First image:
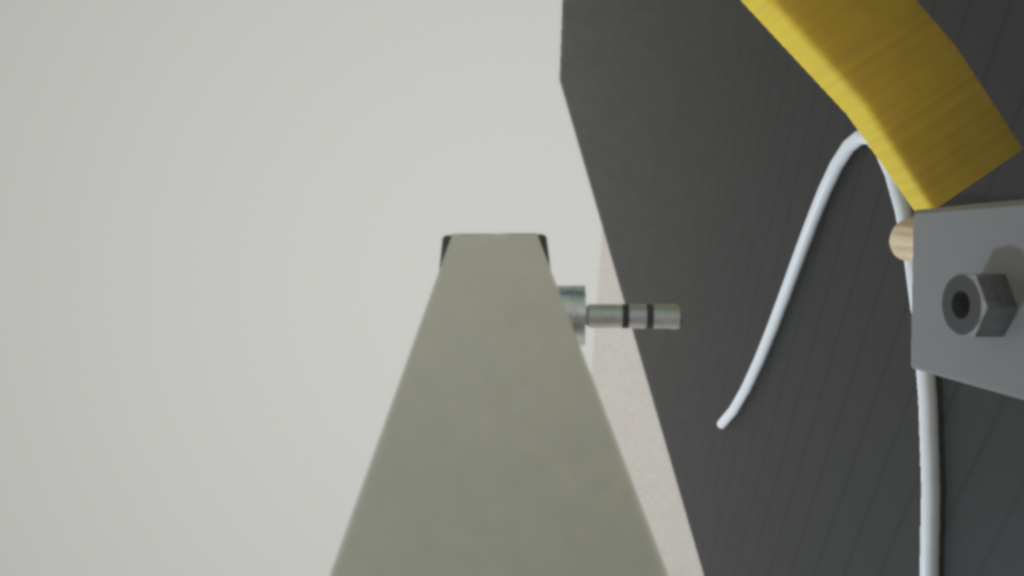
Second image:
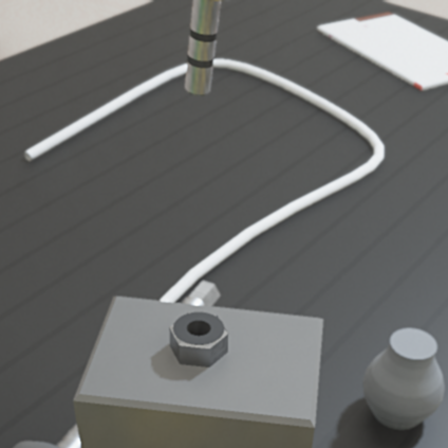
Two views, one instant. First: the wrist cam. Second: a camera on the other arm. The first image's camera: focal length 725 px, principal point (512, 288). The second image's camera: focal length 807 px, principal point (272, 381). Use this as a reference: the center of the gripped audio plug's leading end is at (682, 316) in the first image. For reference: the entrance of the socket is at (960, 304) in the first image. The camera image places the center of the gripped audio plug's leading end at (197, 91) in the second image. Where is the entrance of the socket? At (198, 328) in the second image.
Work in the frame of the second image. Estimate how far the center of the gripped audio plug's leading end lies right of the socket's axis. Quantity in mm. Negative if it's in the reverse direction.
-0.2
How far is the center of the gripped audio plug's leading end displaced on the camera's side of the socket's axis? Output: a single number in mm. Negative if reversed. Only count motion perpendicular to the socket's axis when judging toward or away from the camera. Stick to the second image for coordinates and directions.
-1.3
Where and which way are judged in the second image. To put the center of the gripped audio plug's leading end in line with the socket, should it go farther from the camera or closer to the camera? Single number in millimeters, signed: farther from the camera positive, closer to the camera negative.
-1.3
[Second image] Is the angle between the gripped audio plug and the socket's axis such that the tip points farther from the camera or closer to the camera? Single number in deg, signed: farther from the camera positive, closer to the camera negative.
2
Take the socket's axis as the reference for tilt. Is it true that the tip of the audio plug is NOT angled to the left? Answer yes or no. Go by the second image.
no
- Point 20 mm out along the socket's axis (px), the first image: (826, 306)
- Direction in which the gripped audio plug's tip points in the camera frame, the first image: [1.00, 0.01, -0.08]
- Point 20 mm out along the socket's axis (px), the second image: (198, 229)
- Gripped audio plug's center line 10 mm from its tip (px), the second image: (205, 18)
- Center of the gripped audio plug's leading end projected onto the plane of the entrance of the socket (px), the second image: (197, 323)
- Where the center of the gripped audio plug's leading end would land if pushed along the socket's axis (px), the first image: (962, 313)
